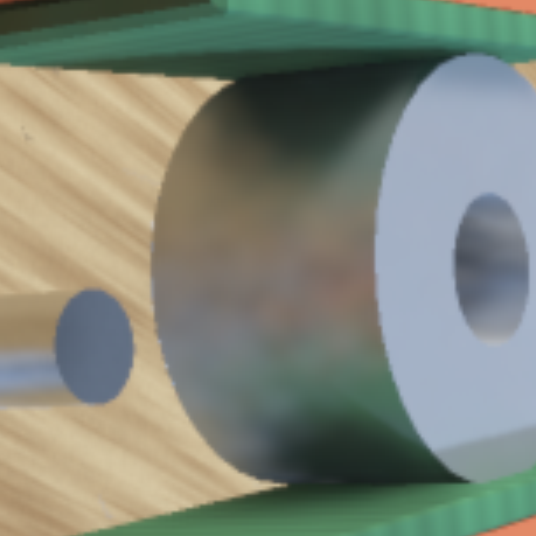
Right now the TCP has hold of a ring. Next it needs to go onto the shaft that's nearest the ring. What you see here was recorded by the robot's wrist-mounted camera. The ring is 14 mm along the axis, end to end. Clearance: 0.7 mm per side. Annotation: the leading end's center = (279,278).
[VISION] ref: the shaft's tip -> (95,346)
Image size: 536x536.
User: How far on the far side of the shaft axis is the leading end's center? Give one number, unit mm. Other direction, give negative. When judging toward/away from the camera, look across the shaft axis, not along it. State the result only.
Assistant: 0

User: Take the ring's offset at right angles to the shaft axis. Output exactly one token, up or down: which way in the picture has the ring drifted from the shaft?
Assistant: up

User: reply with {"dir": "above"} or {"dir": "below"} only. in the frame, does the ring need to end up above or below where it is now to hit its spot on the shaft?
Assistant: {"dir": "below"}
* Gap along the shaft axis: 13 mm
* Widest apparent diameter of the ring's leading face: 408 px
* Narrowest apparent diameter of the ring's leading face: 243 px
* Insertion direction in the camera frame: [-0.91, 0.05, 0.40]
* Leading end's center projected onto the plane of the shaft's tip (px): (96,291)

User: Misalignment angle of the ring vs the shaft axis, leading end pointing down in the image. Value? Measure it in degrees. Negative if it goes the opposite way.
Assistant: -1
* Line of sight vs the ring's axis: 55°
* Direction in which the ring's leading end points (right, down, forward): [-0.92, 0.03, 0.40]
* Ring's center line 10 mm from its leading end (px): (434,271)
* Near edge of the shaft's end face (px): (54,350)
